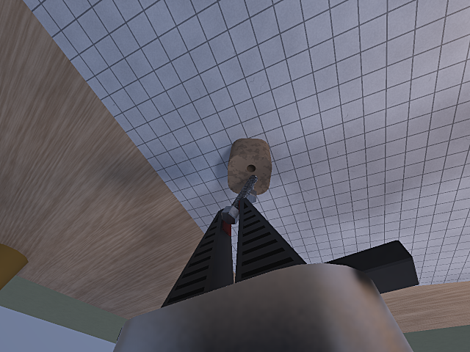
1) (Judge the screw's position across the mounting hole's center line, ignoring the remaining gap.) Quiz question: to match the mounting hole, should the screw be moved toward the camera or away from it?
Toward it
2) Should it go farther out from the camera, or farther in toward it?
Farther in toward the camera, 6 mm.
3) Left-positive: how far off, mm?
-2 mm
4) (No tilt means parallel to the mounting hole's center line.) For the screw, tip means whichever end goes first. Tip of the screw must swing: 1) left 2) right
1
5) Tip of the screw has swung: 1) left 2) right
2
